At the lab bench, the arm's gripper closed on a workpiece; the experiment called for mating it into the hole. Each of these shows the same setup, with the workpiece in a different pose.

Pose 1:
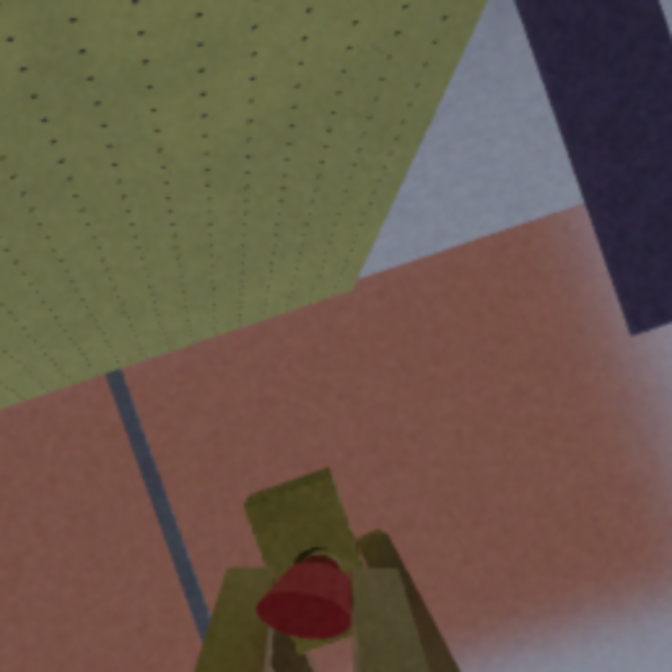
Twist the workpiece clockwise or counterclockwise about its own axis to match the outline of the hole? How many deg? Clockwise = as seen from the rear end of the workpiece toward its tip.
counterclockwise, 29.8°

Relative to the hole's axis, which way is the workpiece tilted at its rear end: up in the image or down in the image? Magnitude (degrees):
up, 6.8°

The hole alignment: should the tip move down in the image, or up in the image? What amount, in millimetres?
down, 1 mm
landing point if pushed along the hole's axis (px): [321, 564]

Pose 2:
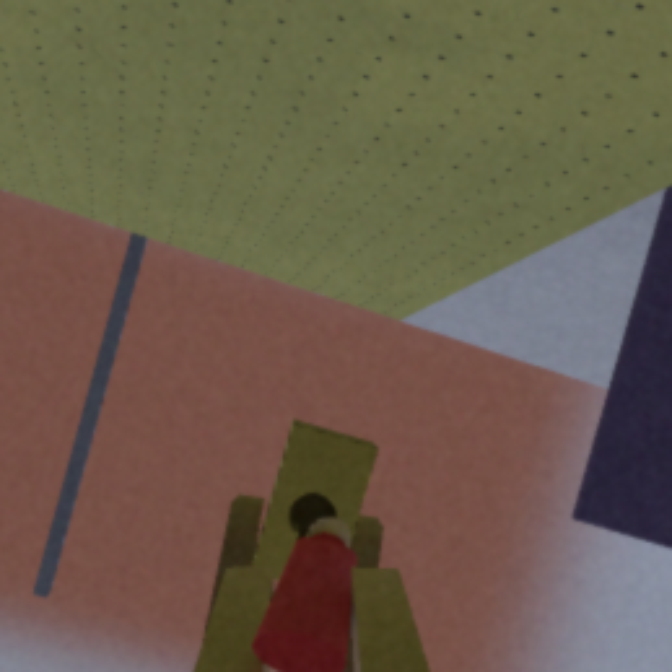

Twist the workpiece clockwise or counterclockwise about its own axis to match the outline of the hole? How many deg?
clockwise, 2.2°

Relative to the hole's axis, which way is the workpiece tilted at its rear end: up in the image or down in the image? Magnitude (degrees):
down, 1.2°

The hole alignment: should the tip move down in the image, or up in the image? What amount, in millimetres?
up, 2 mm
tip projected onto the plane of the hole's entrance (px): [326, 525]

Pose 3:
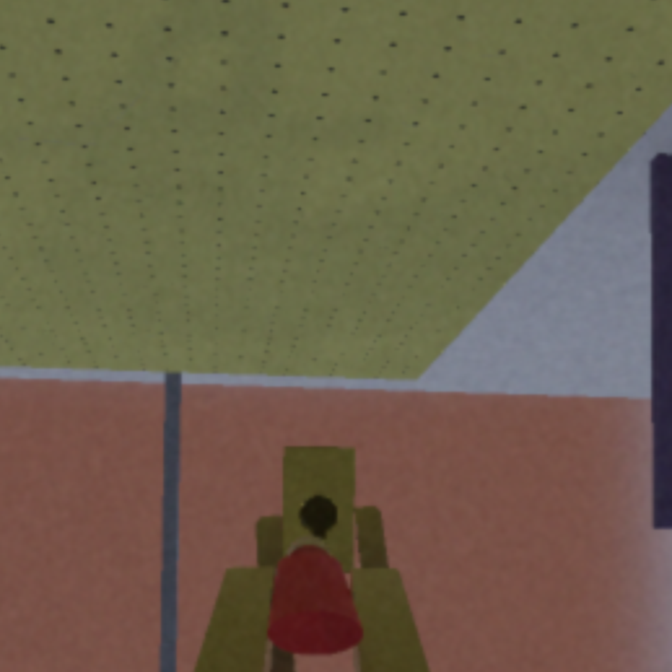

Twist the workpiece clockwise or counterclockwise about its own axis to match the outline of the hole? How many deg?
clockwise, 0.1°

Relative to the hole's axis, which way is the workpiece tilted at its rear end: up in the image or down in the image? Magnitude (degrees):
down, 1.8°

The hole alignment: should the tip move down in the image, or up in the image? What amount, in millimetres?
up, 5 mm
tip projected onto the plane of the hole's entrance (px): [319, 534]

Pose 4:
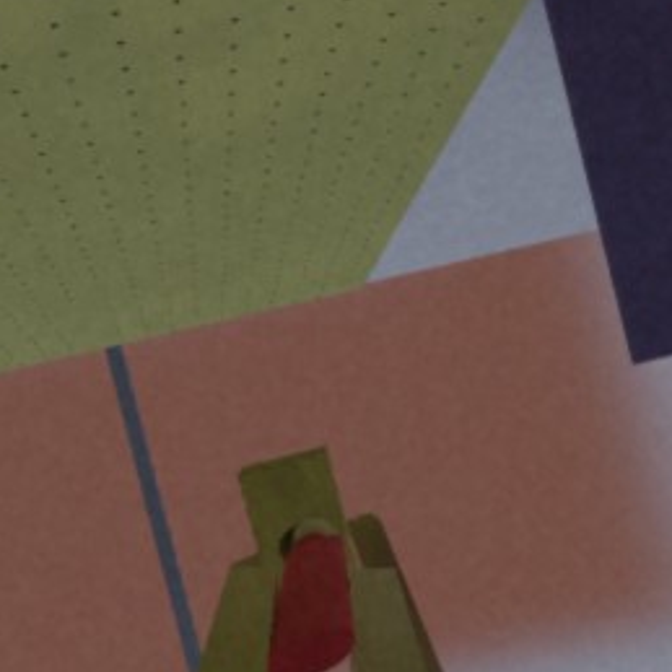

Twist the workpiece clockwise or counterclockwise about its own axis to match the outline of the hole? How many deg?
clockwise, 10.7°

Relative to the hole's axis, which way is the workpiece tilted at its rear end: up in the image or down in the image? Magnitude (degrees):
down, 1.3°

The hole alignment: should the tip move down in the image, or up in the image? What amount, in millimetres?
down, 3 mm
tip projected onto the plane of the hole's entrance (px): [315, 533]

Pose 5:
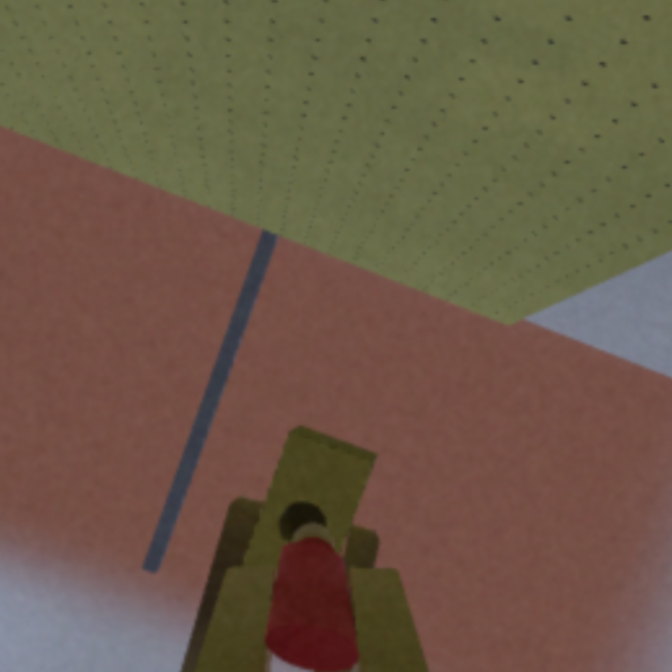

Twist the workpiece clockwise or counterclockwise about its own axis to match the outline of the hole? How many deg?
clockwise, 7.1°

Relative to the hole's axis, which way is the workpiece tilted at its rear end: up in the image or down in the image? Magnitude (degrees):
up, 0.6°

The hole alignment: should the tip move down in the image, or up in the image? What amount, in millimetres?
up, 1 mm
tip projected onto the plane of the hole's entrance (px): [320, 531]

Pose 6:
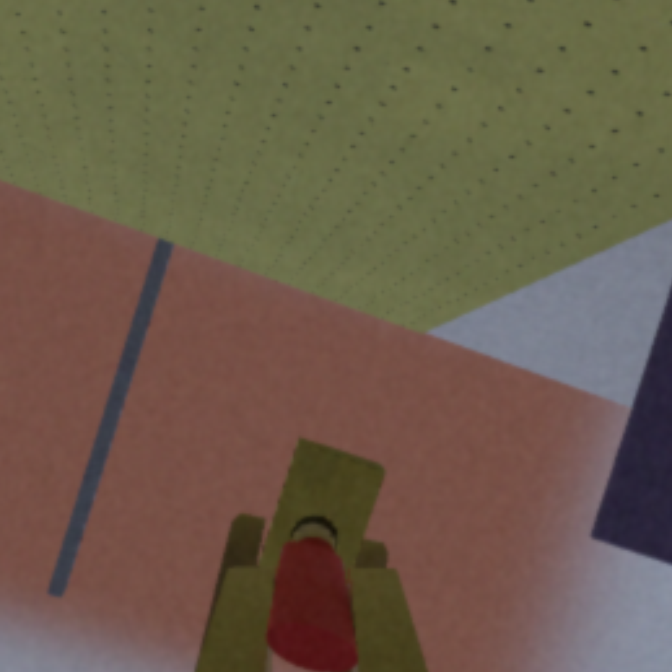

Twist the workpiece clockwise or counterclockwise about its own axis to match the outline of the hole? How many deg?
0.0°

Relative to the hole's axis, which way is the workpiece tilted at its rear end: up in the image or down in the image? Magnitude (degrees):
0.0°

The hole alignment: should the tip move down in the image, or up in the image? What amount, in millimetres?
0 mm
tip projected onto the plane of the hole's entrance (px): [312, 538]

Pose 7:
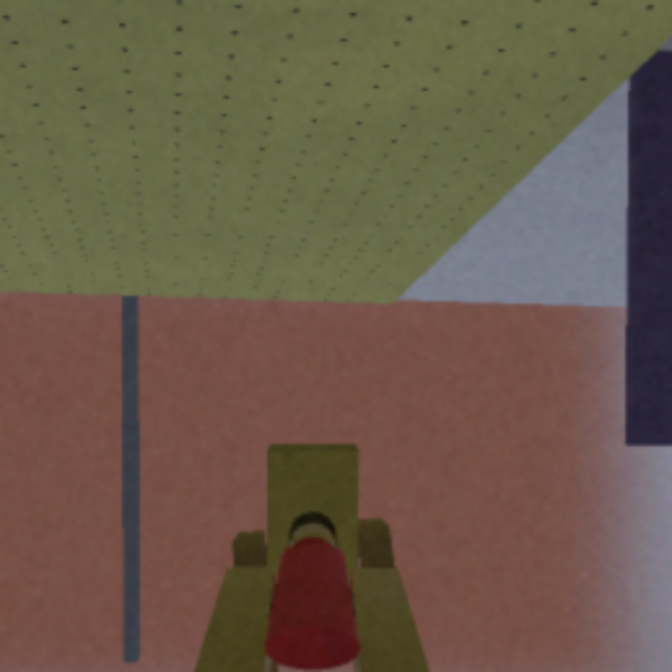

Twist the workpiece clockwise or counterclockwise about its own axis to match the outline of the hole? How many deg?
0.0°

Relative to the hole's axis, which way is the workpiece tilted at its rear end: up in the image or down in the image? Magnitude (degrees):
0.0°

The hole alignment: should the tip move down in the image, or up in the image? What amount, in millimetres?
0 mm
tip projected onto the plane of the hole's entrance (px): [312, 535]

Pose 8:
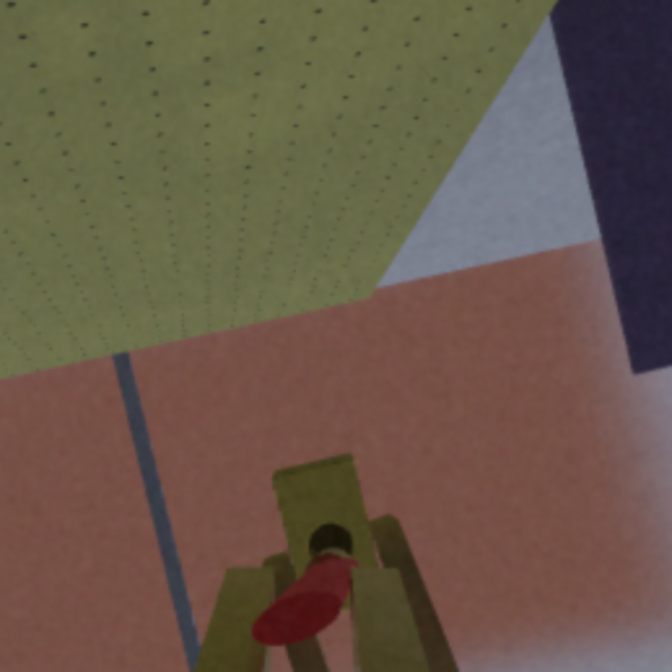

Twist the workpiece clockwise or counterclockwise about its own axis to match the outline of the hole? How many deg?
clockwise, 8.5°

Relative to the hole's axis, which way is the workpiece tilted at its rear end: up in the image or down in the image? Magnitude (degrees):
up, 5.9°

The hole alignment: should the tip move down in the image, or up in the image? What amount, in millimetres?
0 mm
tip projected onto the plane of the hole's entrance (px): [330, 546]
